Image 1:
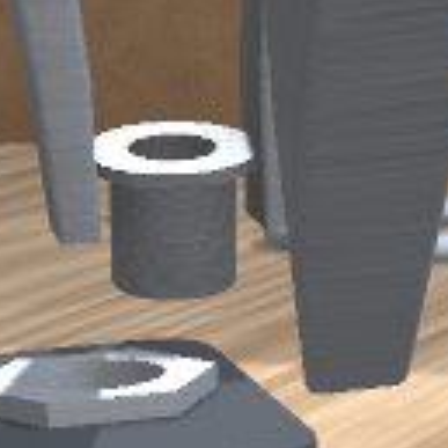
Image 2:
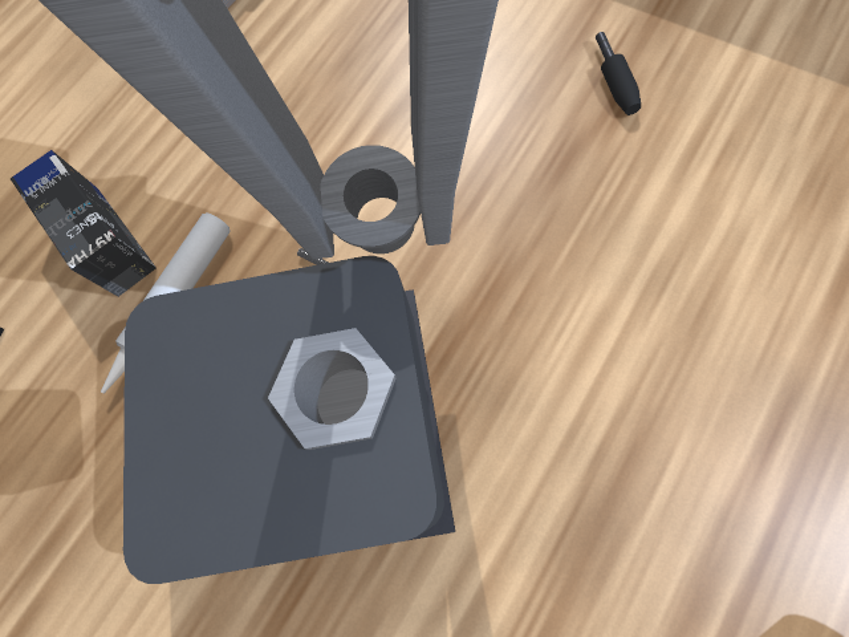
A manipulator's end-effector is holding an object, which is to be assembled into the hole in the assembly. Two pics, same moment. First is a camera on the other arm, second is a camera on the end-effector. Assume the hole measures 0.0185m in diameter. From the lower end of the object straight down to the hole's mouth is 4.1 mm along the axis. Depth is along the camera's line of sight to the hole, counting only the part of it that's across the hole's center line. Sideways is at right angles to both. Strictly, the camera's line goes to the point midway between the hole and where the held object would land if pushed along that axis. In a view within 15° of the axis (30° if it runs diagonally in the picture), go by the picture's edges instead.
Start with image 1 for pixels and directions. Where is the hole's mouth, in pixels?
[92, 374]
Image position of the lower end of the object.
[174, 278]
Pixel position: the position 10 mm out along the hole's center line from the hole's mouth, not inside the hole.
[87, 295]
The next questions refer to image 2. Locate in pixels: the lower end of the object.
[381, 220]
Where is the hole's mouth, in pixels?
[331, 386]
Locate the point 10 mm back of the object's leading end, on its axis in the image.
[376, 208]
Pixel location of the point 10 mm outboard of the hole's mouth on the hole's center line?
[320, 377]
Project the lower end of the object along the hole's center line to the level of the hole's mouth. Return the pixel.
[383, 228]
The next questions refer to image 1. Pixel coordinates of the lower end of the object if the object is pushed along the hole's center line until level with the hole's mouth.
[175, 307]
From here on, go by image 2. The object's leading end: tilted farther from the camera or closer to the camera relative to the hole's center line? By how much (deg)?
9.9° farther
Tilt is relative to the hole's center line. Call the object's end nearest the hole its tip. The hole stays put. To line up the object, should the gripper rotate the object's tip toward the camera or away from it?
Rotate the tip 9.9° toward the camera.
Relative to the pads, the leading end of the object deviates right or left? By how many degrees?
0.9° left
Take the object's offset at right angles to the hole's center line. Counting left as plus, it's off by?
-32 mm
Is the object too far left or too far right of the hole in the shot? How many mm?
Right, 32 mm
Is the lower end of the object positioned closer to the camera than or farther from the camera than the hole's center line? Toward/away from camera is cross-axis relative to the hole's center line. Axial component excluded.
farther
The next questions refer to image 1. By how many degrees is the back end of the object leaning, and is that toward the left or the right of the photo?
1.9°, toward the right.
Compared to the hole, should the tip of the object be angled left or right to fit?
Right.
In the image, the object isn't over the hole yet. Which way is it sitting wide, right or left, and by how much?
Right, 12 mm
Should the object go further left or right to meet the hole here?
left
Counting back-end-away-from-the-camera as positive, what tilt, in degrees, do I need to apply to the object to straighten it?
10.4 degrees
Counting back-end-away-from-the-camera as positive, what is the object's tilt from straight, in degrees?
-10.4 degrees
